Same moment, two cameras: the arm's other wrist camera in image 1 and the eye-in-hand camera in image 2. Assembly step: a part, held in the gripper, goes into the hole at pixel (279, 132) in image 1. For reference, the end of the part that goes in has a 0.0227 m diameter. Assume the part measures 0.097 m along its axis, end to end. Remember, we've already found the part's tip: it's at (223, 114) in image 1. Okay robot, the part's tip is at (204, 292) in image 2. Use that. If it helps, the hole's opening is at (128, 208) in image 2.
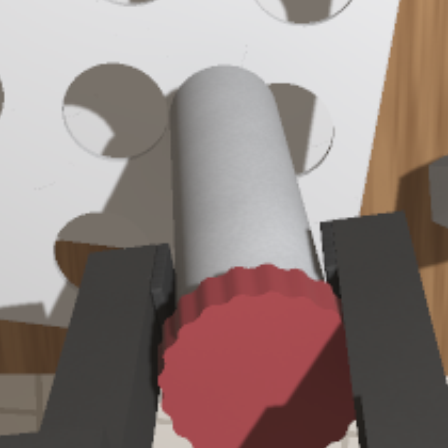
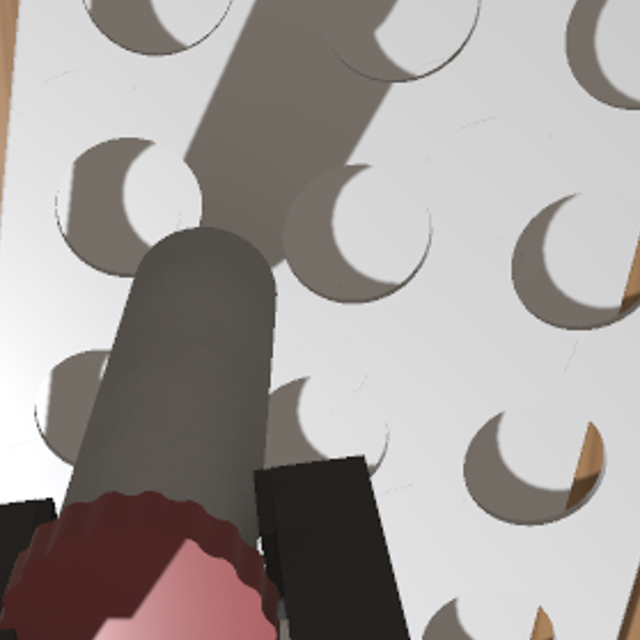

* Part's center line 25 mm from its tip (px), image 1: (230, 162)
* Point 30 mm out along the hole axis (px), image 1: (281, 192)
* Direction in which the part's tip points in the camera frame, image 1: [-0.01, -0.39, 0.92]
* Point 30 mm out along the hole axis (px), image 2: (122, 272)
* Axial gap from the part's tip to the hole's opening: 12.8 mm
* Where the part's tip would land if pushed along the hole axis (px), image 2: (203, 265)
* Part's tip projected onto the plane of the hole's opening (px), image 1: (224, 92)
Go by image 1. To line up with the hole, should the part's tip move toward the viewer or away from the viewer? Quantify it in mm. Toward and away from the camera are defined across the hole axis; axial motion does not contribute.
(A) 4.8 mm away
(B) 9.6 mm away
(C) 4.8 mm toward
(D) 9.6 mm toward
B
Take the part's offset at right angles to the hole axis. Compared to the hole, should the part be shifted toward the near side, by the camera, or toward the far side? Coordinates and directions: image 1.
Toward the far side, 9.6 mm.
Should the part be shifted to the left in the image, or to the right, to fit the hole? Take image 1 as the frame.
It should be shifted to the right.
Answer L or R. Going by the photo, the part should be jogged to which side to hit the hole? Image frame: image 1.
R
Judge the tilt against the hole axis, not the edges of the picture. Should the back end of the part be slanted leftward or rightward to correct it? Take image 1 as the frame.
It should be slanted leftward.
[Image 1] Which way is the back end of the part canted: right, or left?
It's canted right.
